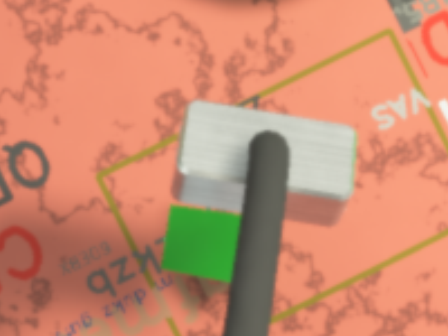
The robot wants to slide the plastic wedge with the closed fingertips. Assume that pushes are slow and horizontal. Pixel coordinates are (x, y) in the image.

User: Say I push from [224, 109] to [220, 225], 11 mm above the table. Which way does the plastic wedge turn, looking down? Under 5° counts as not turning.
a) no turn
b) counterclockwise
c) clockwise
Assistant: a
